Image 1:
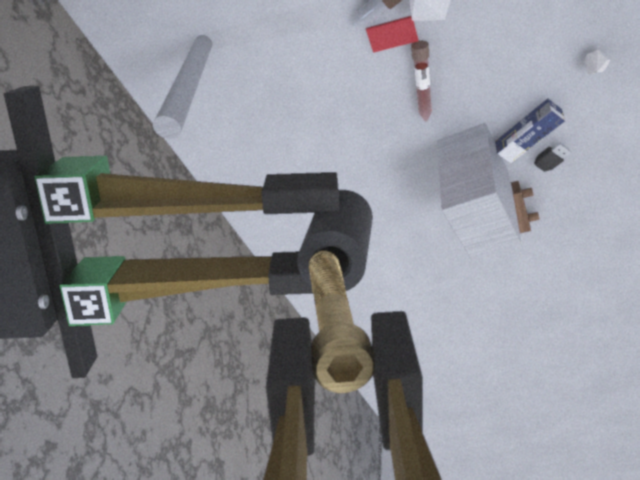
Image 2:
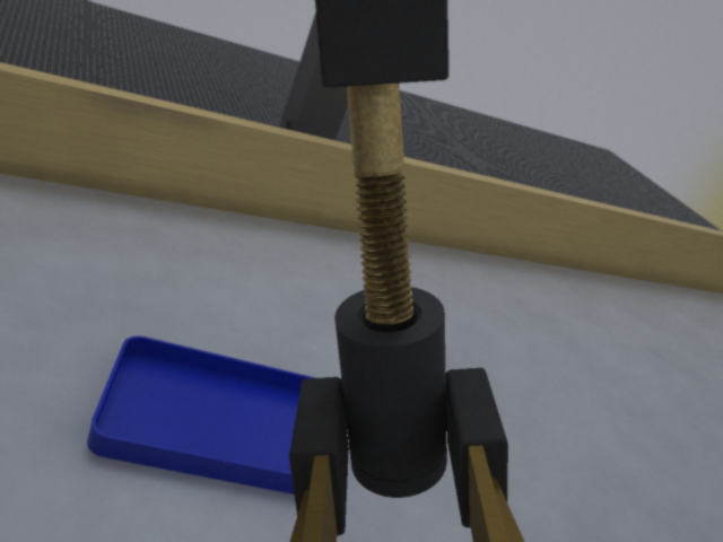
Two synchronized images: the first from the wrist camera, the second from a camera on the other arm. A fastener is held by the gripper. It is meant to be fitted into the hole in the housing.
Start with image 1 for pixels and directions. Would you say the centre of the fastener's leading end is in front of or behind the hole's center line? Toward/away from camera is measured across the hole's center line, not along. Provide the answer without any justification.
behind
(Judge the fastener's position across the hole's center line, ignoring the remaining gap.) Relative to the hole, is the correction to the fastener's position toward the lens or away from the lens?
Toward the lens
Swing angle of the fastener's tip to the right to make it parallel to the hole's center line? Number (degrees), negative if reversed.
12
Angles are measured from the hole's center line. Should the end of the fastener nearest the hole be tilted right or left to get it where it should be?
right
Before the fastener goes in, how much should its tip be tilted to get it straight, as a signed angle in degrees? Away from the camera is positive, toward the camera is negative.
-4°
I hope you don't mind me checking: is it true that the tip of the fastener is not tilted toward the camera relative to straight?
Yes
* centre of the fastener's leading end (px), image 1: (323, 264)
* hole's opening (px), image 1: (331, 263)
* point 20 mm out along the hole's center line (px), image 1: (323, 292)
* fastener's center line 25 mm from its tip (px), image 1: (331, 300)
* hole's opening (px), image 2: (389, 313)
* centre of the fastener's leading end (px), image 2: (389, 315)
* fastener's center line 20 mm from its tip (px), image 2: (382, 220)
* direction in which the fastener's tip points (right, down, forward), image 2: [0.07, 0.95, 0.30]
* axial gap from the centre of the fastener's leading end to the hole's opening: 1.1 mm
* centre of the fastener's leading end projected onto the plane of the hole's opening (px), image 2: (390, 320)
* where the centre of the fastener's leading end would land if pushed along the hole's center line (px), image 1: (324, 262)
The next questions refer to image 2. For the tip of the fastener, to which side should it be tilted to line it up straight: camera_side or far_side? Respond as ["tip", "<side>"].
["tip", "far_side"]
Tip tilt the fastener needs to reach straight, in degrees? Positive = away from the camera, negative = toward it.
+12°
